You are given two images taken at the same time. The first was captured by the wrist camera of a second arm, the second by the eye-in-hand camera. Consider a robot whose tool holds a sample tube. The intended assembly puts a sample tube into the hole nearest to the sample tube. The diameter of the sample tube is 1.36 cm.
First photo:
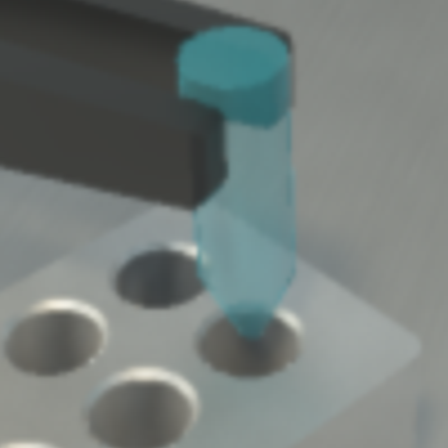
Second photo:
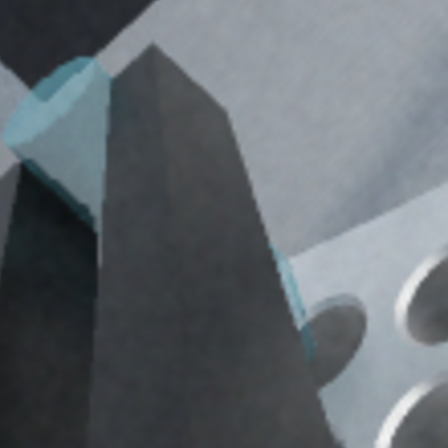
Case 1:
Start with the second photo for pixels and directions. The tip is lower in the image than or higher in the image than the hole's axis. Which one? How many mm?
1.7 mm lower
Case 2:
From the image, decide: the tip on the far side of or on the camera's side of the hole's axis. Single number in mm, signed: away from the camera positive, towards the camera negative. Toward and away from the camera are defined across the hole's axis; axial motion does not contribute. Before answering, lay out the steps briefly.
The second photo: tip at (305, 354), hole at (315, 346)
The first photo: tip at (251, 329), hole at (249, 339)
Let g be the gap along the axis, d the offset away from the second photo's camera, and s the offset downward in the second photo
s ≈ 1.7 mm
In the second photo it looks 0.3 mm out along the axis: 0.83 g + 0.55 d = 0.3
In the first photo it looks 0.3 mm across the axis (right is positive): 0.99 d + 0.13 s = 0.3
Solving: g = 0.3 mm, d = 0.1 mm
Answer: +0.1
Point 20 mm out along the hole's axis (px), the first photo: (245, 231)
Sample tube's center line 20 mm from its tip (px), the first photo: (244, 226)
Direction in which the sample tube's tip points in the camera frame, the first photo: [0.02, 0.78, 0.63]
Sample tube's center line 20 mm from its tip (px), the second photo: (205, 258)
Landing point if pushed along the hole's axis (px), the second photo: (306, 355)
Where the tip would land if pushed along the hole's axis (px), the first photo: (251, 331)
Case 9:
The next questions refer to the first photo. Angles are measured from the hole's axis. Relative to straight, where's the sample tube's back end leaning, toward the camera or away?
It's leaning toward the camera.
